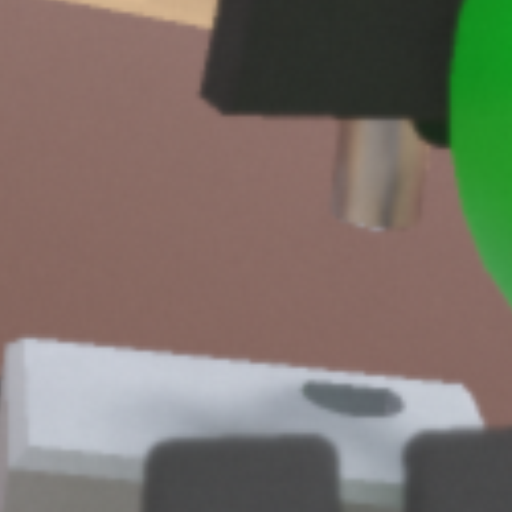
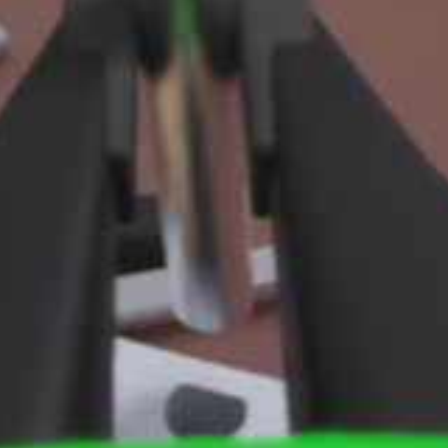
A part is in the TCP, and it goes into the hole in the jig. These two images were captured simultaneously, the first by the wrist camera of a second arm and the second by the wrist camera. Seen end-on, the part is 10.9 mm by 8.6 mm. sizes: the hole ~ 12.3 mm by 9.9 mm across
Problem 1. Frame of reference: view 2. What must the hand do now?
Swing the part's top 3 degrees nearer to the camera, pivoting on its tip. Roll it 22 degrees clockwise, as seen from its top. Shift the part 2 mm to the left and 5 mm nearer to the camera. Then push it straight in.
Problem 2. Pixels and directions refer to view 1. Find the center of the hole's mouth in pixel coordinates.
(353, 396)
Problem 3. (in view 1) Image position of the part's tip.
(374, 216)
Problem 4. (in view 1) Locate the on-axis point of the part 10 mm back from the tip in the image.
(384, 133)
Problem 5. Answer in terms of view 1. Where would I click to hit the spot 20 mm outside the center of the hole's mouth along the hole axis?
(380, 235)
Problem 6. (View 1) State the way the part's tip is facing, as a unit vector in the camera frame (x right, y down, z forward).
[-0.11, 0.97, 0.20]
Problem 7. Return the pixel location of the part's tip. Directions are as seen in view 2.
(213, 301)
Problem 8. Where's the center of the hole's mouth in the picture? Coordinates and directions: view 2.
(205, 410)
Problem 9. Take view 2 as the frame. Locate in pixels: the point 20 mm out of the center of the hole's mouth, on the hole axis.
(199, 333)
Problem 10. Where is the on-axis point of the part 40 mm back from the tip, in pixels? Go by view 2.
(190, 72)
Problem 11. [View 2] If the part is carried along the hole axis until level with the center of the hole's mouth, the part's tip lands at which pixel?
(217, 382)
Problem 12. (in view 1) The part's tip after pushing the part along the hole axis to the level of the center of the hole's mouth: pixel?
(347, 379)
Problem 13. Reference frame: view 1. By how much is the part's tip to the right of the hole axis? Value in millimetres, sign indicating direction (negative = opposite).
-1
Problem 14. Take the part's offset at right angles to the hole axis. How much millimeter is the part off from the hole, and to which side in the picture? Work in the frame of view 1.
1 mm to the left
